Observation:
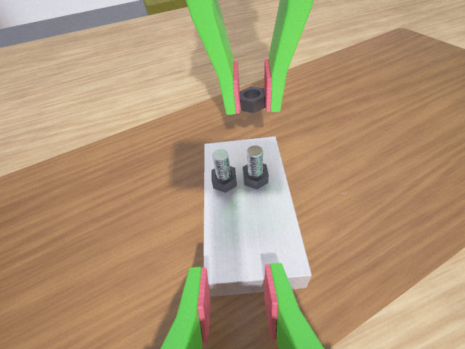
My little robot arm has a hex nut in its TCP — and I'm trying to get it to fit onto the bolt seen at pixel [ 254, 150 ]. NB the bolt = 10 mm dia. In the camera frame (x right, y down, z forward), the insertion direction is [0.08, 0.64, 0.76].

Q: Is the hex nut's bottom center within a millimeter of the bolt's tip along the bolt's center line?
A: No
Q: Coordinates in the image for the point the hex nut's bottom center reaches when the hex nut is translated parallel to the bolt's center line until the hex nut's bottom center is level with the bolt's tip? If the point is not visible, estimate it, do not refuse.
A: (253, 116)
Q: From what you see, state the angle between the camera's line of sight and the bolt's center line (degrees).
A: 45 degrees
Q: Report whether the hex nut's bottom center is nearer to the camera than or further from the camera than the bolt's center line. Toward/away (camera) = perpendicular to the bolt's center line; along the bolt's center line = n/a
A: Further
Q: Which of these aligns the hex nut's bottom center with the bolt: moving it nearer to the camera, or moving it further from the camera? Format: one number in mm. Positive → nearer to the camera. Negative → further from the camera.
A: 33
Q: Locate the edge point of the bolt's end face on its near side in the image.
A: (255, 156)
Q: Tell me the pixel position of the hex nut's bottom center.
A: (252, 105)
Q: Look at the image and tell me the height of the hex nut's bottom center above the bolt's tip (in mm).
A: 9 mm
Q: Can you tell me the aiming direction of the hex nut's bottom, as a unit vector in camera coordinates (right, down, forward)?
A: [0.13, 0.66, 0.74]
